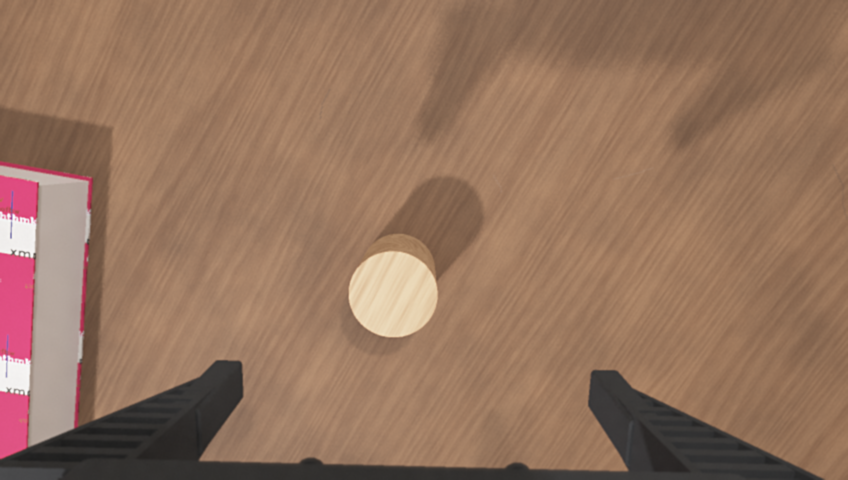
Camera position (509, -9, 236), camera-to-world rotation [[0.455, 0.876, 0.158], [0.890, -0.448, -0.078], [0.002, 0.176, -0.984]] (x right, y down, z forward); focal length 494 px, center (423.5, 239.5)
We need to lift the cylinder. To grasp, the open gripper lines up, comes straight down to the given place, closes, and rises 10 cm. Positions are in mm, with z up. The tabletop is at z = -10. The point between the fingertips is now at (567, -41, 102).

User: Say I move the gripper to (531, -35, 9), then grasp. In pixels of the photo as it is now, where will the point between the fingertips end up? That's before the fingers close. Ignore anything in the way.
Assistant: (395, 220)

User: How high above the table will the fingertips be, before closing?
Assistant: 19 mm

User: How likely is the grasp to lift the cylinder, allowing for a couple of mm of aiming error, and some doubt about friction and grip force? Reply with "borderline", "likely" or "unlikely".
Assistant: unlikely
